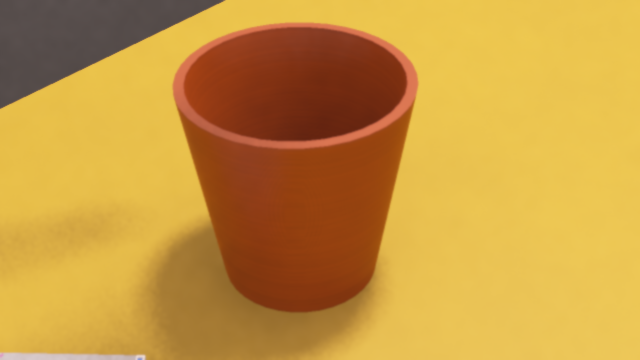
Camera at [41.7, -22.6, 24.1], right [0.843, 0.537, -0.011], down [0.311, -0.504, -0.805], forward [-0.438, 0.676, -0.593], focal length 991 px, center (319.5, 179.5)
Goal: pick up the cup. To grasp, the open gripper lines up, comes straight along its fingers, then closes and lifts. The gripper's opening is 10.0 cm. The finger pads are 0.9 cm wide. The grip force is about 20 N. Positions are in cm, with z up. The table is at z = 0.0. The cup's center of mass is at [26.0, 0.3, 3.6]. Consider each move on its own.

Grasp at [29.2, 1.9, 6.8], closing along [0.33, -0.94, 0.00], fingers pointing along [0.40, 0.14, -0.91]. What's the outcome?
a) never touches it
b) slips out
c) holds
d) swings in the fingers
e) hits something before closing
b

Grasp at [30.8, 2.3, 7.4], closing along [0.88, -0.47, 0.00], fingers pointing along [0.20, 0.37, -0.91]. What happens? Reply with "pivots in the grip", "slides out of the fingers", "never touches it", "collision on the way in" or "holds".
collision on the way in

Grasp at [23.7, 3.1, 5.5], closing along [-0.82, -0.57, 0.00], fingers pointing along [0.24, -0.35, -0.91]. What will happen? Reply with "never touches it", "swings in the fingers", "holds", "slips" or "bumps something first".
slips
